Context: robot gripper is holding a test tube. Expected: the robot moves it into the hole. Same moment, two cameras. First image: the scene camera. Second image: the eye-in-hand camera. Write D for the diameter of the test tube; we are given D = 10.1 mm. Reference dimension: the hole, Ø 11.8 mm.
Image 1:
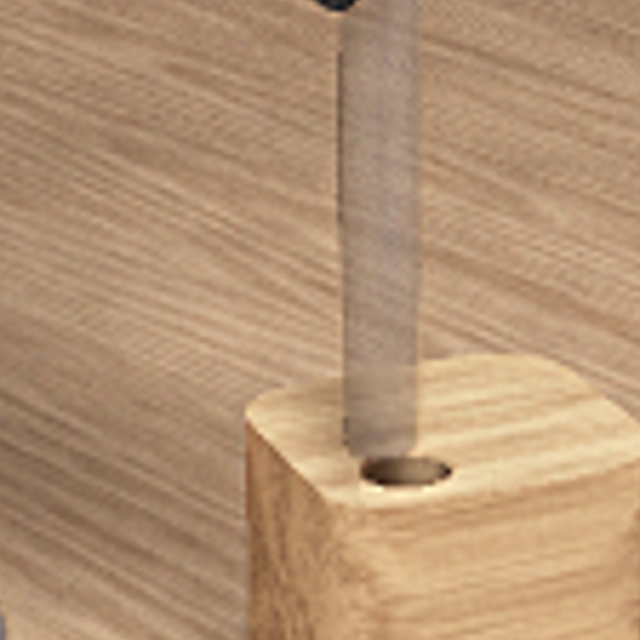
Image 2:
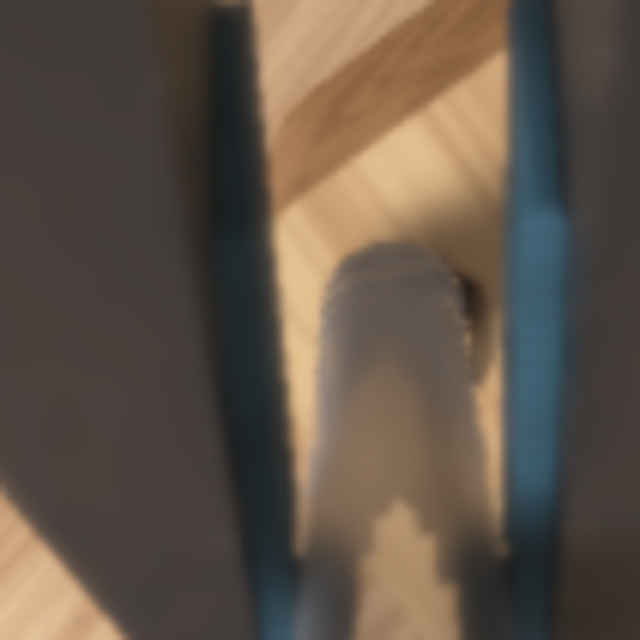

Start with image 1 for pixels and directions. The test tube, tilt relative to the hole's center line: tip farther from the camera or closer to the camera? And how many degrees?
0°
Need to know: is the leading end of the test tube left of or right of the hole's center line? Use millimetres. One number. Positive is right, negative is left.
-3.4
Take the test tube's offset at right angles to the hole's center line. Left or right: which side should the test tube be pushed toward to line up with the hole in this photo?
right
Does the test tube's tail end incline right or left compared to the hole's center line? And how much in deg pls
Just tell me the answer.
0°
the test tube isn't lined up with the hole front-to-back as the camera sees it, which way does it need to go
back, away from the camera
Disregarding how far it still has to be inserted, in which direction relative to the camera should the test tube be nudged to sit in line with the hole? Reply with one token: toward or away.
away
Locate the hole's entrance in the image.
(406, 469)
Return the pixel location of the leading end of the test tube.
(380, 447)
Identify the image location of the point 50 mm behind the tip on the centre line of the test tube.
(379, 99)
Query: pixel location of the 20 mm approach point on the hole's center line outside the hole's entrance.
(406, 335)
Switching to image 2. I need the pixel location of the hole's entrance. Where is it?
(414, 342)
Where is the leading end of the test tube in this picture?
(392, 309)
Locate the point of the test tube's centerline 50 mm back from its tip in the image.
(398, 485)
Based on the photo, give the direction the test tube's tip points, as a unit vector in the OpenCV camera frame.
[0.08, -0.31, 0.95]
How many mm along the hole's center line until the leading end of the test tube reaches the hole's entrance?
3.9 mm
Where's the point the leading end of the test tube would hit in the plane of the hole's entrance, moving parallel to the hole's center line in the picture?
(391, 298)
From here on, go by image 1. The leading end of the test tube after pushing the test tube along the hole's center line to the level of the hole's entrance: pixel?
(381, 472)
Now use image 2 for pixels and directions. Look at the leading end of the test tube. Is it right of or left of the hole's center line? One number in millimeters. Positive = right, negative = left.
-1.7
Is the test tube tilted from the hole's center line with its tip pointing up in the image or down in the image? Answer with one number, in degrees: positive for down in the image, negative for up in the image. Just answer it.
0
